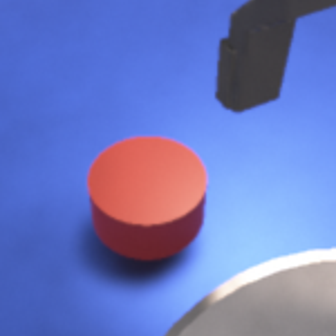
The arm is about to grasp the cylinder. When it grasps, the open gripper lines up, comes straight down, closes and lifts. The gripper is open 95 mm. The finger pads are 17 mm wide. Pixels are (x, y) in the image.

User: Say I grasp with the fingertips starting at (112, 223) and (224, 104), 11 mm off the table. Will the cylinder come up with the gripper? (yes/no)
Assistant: no
